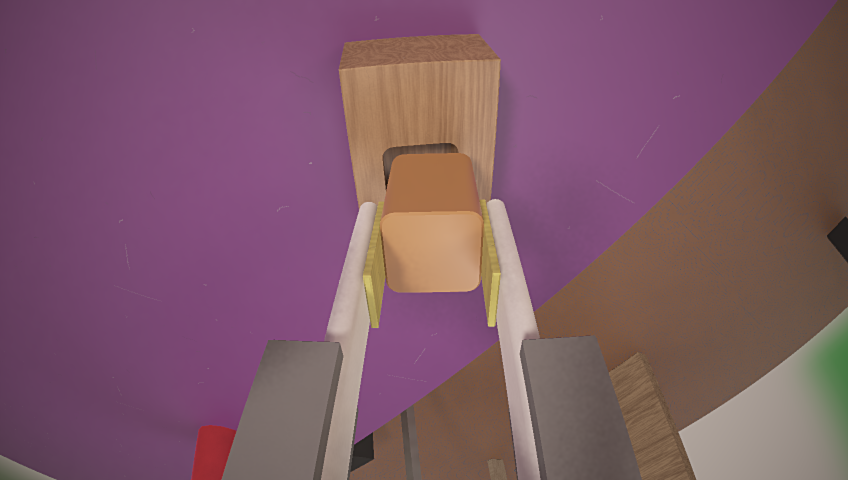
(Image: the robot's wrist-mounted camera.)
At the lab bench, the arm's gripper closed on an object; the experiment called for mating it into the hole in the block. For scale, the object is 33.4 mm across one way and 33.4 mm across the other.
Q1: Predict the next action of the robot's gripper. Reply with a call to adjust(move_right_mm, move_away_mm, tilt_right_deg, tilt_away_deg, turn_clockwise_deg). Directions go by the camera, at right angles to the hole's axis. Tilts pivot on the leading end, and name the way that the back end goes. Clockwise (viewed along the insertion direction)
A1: adjust(-3.8, 1.3, 6, 9, 0)

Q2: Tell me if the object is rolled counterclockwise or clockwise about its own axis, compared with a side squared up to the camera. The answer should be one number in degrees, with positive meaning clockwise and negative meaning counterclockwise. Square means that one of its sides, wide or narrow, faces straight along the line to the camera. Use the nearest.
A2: -1
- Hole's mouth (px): (421,176)
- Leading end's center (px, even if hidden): (432,188)
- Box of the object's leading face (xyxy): [393, 153, 470, 220]
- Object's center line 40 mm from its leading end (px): (432,241)
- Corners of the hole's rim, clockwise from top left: (381,148), (458,141), (457,202), (387,208)
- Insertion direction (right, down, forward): [-0.11, -0.67, 0.73]
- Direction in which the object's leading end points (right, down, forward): [0.02, -0.57, 0.82]
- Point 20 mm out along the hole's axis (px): (426,203)
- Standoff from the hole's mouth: 12.6 mm
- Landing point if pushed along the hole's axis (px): (429,172)
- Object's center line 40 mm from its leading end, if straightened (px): (446,253)
